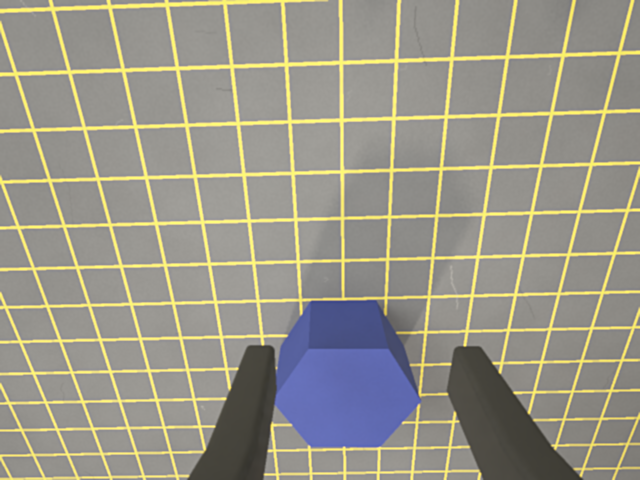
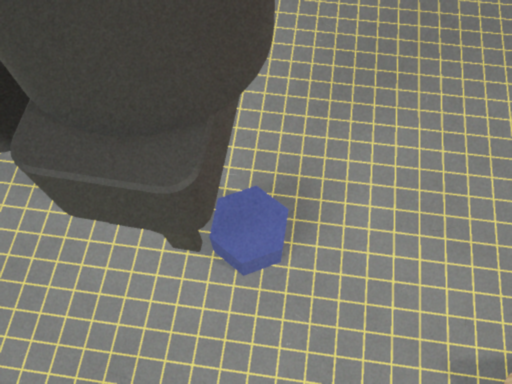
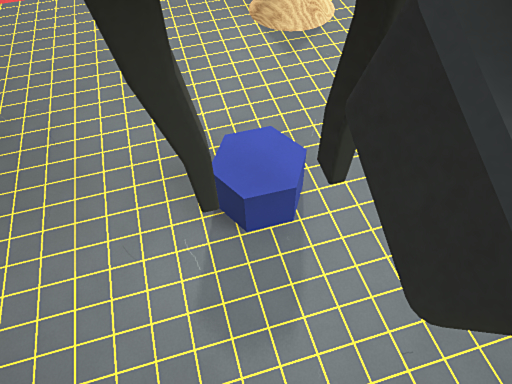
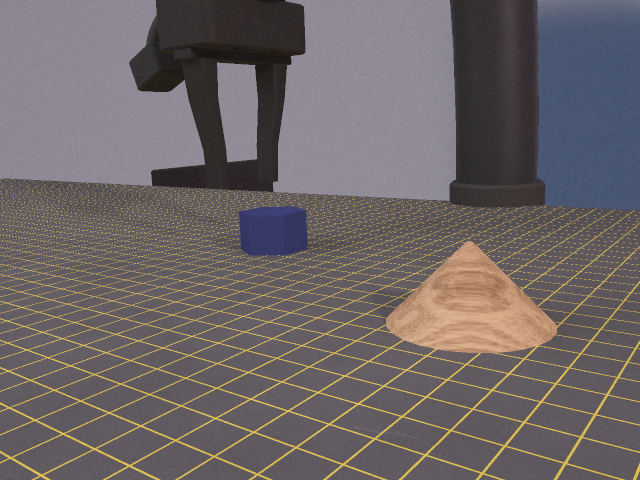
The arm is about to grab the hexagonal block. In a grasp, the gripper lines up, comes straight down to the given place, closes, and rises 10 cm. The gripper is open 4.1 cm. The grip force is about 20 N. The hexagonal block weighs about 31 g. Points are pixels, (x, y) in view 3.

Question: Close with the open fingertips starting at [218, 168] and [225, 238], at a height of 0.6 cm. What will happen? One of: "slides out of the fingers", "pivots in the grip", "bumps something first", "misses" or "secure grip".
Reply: bumps something first
